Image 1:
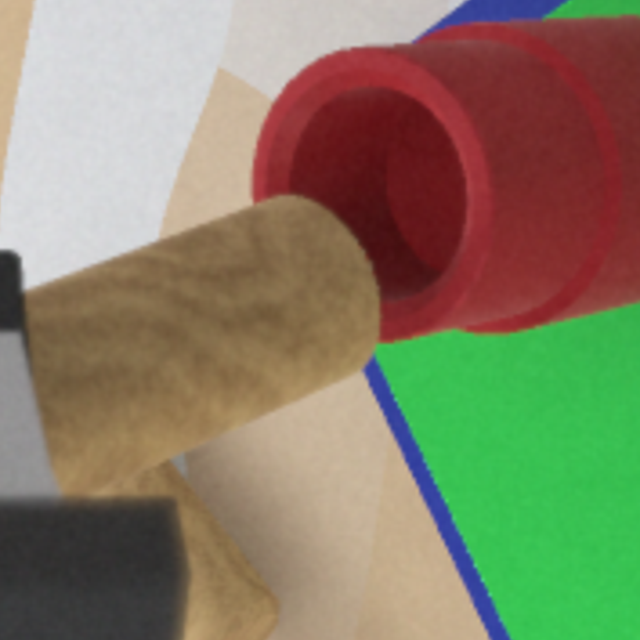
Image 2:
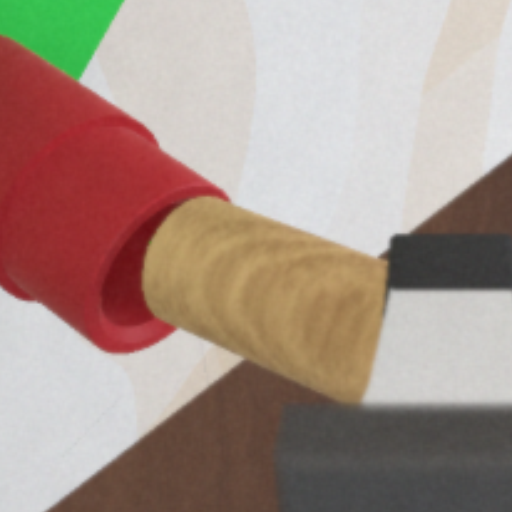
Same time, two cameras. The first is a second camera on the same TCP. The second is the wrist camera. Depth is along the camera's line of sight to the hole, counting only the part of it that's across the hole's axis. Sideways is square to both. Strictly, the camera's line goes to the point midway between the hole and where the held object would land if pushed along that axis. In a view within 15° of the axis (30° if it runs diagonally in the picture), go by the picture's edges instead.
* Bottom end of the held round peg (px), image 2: (184,256)
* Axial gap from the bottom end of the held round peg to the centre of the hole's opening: 6.6 mm
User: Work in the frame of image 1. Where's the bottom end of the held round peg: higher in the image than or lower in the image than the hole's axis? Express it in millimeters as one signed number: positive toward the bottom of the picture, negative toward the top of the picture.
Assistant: 8.7
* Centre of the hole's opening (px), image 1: (362,196)
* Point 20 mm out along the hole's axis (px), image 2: (251,332)
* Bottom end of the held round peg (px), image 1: (320,282)
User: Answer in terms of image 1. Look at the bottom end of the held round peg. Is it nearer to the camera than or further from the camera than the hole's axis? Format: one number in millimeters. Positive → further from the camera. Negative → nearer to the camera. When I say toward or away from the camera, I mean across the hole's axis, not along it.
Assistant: 2.7
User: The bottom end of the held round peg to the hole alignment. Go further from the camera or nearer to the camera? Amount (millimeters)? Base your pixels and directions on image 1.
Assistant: Nearer, 2.7 mm
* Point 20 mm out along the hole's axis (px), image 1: (241,213)
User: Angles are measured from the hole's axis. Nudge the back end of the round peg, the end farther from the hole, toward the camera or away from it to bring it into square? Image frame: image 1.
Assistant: Toward the camera
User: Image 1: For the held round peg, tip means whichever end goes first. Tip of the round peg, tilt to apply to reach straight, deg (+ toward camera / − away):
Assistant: -8.7°
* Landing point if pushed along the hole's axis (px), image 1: (357,275)
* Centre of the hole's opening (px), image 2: (165,270)
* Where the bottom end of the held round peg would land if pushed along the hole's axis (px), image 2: (156,236)
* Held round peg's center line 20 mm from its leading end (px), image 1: (182,339)
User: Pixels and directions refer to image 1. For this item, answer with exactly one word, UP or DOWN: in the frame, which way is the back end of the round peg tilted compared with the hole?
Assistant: DOWN
